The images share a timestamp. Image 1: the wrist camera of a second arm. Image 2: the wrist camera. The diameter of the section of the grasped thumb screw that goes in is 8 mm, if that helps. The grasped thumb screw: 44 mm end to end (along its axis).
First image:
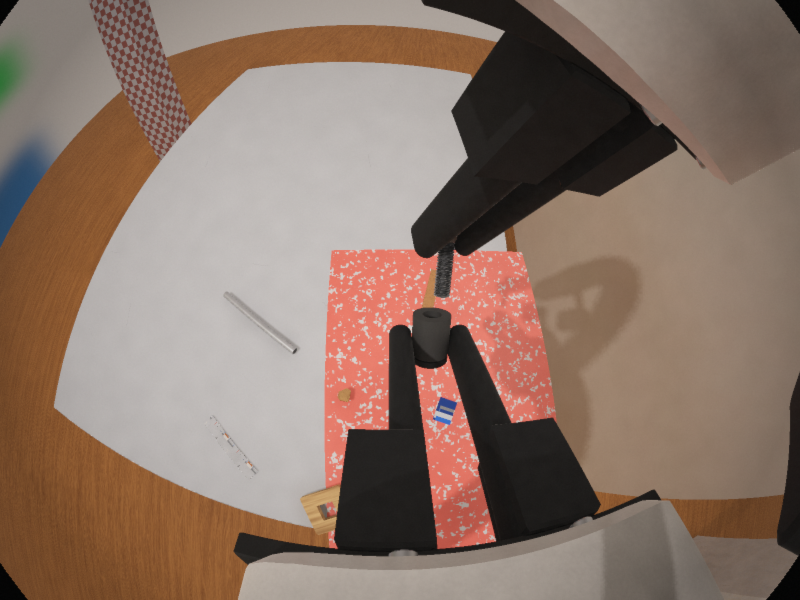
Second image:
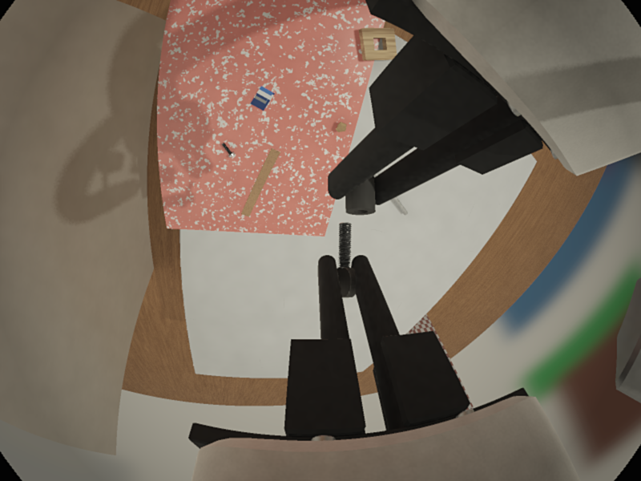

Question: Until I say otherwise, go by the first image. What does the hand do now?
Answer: Swing the grasped thumb screw's back end 2° left, pivoting on its tip. Shift the grasped thumb screw 4 mm left and 10 mm towards the camera. Then guide it straight in.
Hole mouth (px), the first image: x=432, y=314
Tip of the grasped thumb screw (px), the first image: x=441, y=295
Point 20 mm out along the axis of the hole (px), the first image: x=434, y=271
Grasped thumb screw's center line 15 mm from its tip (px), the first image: x=444, y=264
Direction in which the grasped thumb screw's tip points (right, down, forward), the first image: [-0.05, 0.94, 0.35]
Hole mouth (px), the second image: x=360, y=211
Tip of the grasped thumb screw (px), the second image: x=345, y=223
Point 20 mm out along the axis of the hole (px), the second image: x=361, y=246
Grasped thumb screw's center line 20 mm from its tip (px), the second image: x=344, y=257
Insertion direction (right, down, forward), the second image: [0.01, -0.99, 0.14]
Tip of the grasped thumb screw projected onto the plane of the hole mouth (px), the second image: x=345, y=214
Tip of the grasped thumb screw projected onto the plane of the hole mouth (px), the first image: x=440, y=306

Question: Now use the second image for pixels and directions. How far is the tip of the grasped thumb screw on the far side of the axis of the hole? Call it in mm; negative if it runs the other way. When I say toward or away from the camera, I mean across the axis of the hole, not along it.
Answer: 6

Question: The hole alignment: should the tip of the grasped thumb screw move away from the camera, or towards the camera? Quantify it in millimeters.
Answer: 6 mm towards
